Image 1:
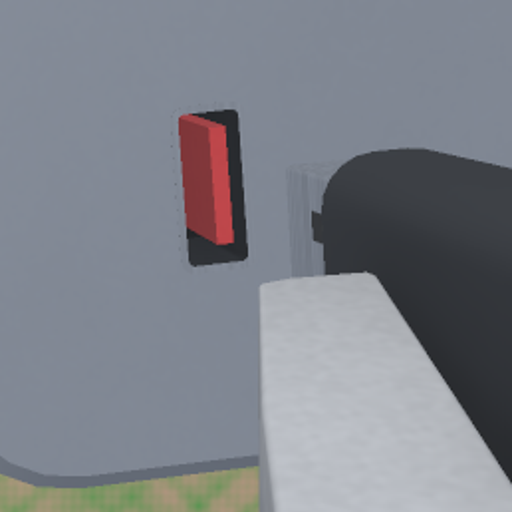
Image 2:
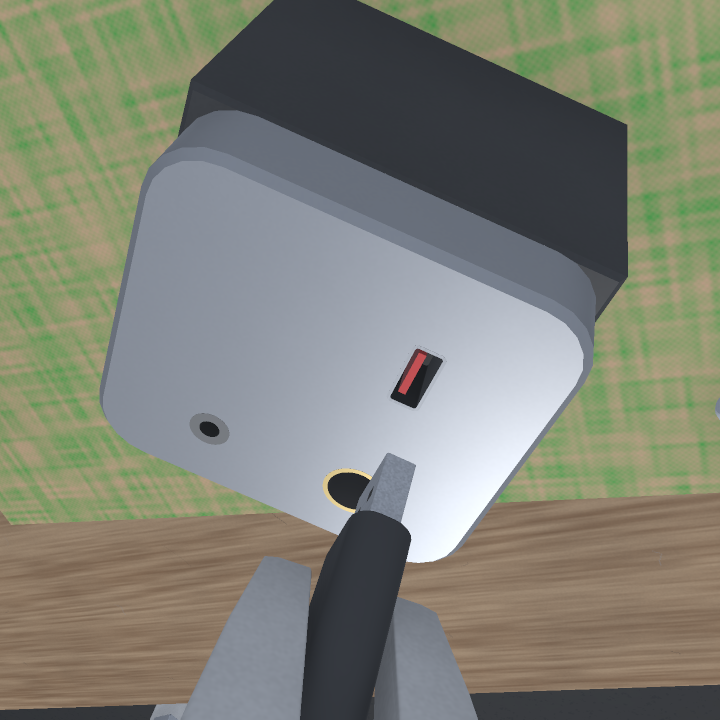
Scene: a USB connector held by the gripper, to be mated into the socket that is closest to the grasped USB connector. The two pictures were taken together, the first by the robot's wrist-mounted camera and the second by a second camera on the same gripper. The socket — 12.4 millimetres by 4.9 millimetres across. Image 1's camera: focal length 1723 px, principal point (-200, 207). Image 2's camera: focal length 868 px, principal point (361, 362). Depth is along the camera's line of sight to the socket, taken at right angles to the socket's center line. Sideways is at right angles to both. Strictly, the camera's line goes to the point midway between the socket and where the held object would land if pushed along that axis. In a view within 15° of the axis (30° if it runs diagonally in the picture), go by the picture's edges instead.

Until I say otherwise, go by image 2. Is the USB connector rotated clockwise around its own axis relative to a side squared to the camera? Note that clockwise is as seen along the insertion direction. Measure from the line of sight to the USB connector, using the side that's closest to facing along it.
yes

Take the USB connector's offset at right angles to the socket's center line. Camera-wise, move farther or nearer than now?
Farther

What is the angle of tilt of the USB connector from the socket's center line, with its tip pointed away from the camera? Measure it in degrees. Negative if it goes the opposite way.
-1

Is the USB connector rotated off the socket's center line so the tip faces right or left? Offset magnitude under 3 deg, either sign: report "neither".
neither
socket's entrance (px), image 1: (213, 188)
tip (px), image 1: (322, 251)
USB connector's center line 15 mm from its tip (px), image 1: (413, 290)
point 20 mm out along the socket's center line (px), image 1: (297, 227)
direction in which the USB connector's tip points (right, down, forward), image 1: [-0.05, -0.13, 0.99]
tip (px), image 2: (387, 481)
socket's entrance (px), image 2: (415, 379)
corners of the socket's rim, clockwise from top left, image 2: (416, 347), (444, 359), (415, 409), (389, 397)
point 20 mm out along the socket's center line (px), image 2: (391, 462)
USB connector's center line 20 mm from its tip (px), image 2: (353, 595)
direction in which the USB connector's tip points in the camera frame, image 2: [0.24, -0.62, 0.74]
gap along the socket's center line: 24.7 mm
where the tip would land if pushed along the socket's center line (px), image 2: (417, 375)
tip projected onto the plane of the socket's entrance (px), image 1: (213, 198)
